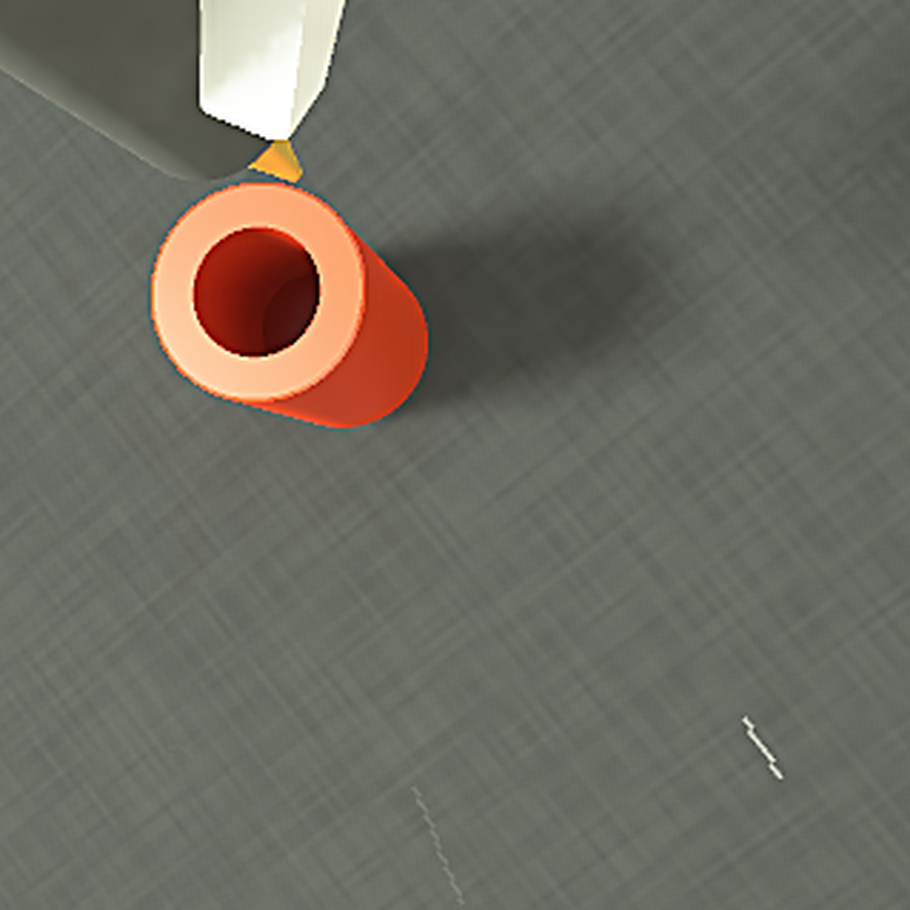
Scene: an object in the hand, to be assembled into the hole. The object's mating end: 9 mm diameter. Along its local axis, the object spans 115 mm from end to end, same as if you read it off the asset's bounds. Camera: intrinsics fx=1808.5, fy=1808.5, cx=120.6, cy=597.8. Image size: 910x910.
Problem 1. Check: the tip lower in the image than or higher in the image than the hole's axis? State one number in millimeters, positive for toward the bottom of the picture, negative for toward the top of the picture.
-10
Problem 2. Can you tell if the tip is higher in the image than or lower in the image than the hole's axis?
higher
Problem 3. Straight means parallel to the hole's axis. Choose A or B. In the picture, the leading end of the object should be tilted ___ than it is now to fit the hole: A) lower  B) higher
A
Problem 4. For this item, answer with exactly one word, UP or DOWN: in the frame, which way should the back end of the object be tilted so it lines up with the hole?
UP
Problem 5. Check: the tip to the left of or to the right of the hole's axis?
right
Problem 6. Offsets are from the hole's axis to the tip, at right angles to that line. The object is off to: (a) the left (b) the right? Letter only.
b
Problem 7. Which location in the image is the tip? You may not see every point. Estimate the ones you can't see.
(293, 172)
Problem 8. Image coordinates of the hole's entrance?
(256, 292)
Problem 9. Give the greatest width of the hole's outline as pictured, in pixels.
132 px
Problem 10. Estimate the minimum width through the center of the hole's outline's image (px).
126 px
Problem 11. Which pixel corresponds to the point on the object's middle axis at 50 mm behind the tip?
(192, 80)
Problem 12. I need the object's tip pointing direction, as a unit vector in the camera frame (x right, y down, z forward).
[0.25, -0.08, 0.96]
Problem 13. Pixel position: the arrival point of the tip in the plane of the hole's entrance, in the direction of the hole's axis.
(329, 209)
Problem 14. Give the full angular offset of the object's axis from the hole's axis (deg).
2°
